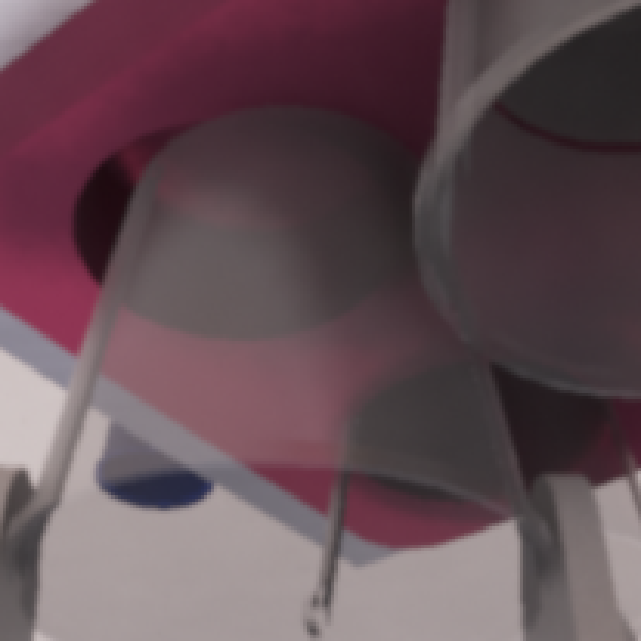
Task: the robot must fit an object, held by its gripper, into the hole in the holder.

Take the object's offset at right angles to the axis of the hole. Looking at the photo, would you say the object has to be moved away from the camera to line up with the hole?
Yes

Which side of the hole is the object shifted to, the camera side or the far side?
The camera side, 4.2 mm.

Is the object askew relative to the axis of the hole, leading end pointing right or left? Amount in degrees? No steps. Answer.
0°

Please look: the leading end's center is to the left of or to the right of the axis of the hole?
Right

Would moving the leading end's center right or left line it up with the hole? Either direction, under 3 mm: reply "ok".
Left
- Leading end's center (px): (286, 222)
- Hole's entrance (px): (233, 241)
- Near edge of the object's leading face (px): (293, 106)
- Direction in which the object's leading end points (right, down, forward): [0.01, -0.73, 0.68]

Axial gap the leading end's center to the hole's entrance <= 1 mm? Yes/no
Yes
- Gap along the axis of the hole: 0.0002 m
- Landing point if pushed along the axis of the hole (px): (286, 221)
